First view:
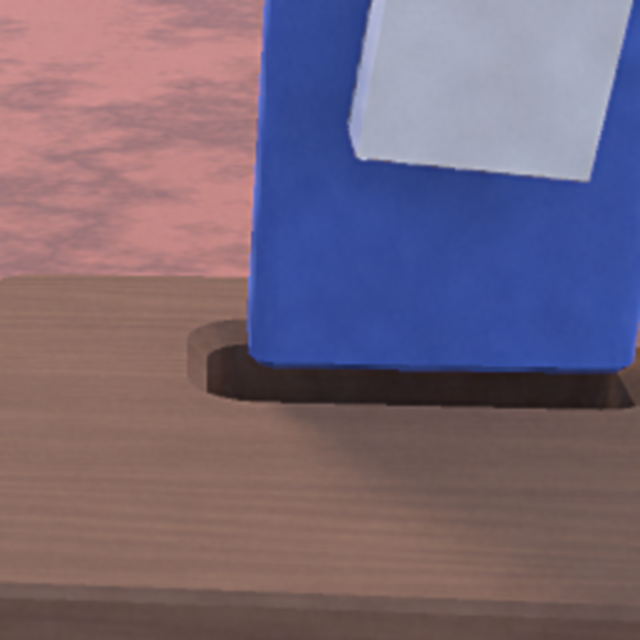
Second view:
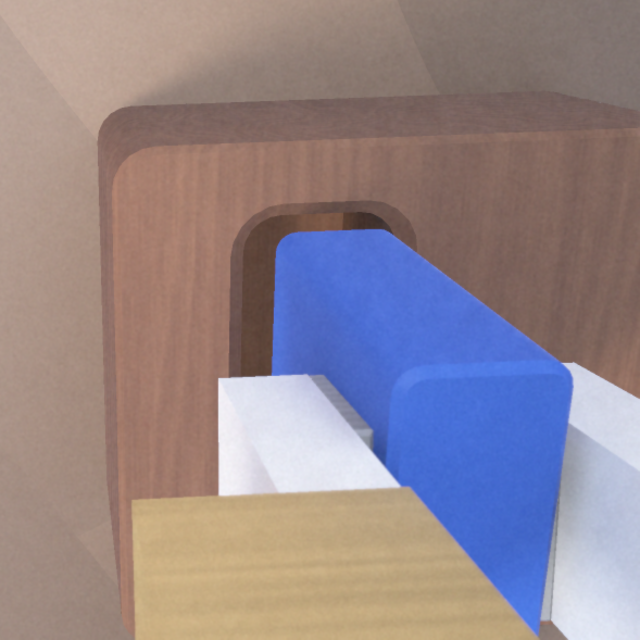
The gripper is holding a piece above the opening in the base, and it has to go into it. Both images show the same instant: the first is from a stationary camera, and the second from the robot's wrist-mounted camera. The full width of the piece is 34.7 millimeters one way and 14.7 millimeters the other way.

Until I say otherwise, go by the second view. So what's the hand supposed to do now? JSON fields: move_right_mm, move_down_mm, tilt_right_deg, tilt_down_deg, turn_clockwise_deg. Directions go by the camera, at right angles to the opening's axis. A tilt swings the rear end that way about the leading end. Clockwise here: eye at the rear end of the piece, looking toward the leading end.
{"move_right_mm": -0.6, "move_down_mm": 1.4, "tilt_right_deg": 0, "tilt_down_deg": 0, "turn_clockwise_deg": 0}
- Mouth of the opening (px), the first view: (414, 361)
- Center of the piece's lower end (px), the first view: (432, 346)
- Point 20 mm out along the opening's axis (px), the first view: (435, 156)
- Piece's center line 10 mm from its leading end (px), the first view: (442, 244)
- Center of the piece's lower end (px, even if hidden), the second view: (328, 360)
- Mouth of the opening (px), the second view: (318, 364)
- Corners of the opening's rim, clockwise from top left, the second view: (247, 220), (403, 214), (383, 493), (241, 500)
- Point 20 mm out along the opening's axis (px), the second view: (374, 444)
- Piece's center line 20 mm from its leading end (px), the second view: (387, 442)
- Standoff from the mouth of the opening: 2 mm
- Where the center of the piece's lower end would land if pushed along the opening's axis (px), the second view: (324, 354)
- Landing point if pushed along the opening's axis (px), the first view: (430, 364)
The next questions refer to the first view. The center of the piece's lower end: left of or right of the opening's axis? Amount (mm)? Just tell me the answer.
2 mm right
